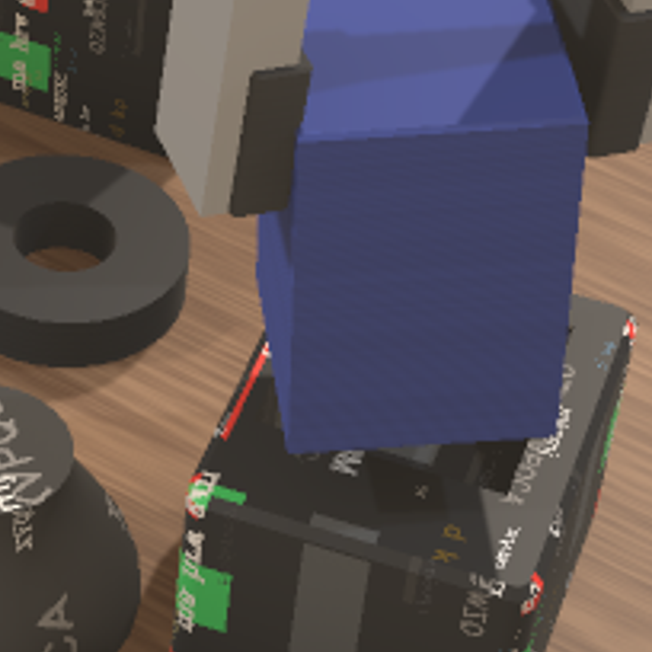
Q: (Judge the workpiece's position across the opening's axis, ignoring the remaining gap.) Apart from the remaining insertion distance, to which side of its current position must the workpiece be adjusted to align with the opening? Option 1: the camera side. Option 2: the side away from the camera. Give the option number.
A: 2
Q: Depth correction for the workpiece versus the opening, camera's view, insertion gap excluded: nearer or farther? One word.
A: farther
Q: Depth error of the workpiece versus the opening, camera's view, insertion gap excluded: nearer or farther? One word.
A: nearer
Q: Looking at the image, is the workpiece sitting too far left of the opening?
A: Yes
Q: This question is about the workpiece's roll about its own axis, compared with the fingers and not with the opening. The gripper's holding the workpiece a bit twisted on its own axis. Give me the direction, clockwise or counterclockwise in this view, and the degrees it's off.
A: Clockwise, 15°
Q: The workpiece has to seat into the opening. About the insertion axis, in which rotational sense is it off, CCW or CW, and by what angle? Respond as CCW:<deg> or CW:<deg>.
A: CCW:25
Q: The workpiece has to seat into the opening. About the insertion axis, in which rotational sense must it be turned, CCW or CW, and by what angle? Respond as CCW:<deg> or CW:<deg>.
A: CW:25
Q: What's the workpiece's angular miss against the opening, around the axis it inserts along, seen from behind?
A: 25 degrees counterclockwise
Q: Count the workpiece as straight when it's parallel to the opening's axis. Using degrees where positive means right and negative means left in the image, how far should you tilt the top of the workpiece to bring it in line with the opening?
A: 4°
